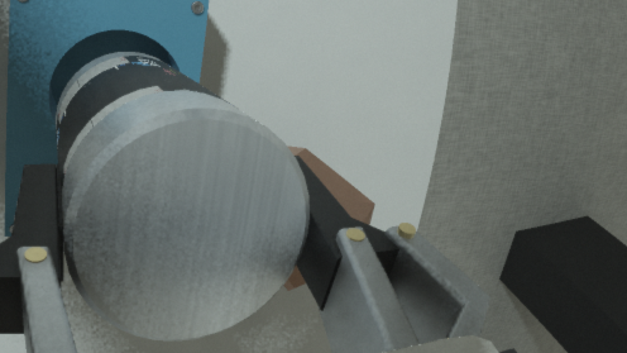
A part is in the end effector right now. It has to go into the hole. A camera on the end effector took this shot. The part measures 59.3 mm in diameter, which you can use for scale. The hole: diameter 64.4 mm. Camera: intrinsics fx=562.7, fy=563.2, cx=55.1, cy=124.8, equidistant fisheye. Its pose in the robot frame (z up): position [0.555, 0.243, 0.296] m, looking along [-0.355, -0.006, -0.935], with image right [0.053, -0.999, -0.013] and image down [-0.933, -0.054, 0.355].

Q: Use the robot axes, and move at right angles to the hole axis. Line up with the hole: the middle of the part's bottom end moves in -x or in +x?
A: +x
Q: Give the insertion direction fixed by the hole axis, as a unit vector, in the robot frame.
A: [0.00, 0.00, -1.00]
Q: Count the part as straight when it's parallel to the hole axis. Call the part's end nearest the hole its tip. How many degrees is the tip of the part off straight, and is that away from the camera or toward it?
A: 6°, away from the camera
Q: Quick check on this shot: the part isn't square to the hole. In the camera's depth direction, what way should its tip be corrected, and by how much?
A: Toward the camera, 6°
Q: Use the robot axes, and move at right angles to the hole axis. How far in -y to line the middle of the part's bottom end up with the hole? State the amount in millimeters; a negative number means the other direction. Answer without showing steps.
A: -1.2
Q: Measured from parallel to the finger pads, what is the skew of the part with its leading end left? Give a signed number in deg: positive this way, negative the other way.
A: 0
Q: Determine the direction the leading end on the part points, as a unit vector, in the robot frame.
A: [-0.13, 0.02, -0.99]
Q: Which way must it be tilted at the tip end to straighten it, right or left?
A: right
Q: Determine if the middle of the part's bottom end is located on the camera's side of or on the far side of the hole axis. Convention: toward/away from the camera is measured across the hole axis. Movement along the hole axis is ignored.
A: Far side
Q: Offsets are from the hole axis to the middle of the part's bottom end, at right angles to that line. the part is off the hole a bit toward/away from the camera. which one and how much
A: away, 1.6 mm
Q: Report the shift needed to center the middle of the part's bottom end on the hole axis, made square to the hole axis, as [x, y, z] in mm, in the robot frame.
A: [1.3, 1.2, 0.0]
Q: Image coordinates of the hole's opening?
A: (117, 97)
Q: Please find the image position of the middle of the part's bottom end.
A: (125, 120)
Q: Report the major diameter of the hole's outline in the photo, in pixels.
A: 136 px
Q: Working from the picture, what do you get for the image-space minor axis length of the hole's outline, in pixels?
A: 128 px
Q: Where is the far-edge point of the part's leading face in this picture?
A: (142, 179)
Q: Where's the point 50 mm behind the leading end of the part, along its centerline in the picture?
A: (145, 154)
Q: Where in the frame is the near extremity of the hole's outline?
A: (97, 32)
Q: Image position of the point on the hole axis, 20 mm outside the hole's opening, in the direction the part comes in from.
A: (121, 111)
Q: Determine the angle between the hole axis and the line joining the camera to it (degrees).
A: 19 degrees
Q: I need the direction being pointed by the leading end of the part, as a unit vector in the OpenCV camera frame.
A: [-0.02, -0.23, 0.97]
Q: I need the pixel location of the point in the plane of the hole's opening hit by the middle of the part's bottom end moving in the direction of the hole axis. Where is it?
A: (119, 99)
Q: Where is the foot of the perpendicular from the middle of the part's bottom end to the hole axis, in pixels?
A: (123, 118)
